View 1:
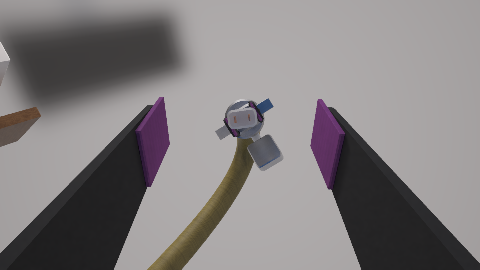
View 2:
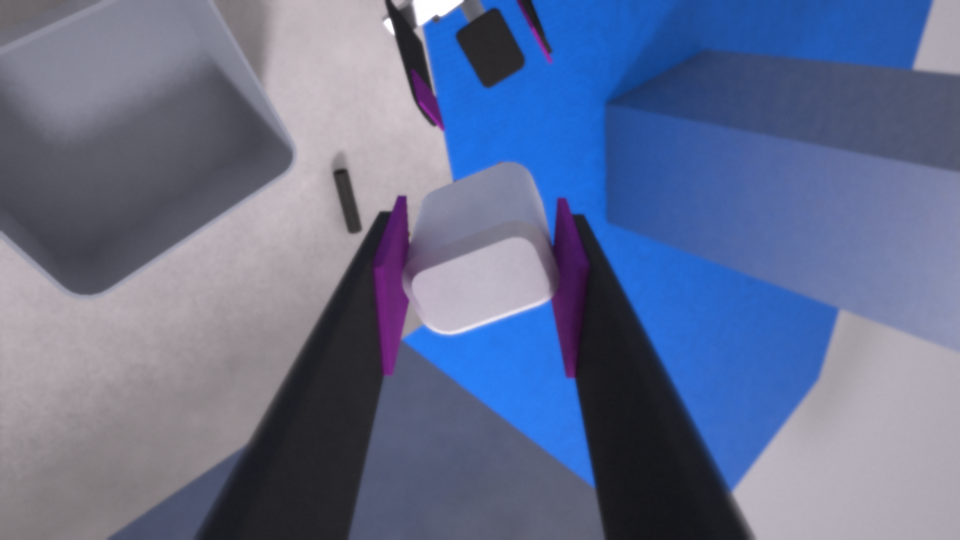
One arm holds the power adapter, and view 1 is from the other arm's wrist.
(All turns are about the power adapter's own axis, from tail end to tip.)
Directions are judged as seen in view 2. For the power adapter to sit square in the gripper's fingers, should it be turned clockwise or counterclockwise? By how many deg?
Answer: 24° clockwise
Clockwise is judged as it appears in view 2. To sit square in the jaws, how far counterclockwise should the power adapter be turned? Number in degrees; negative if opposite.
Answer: -24
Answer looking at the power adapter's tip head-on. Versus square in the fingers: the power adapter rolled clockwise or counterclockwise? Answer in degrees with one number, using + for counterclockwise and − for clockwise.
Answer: -24
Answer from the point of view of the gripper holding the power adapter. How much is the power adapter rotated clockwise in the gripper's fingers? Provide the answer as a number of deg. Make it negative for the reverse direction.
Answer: -24
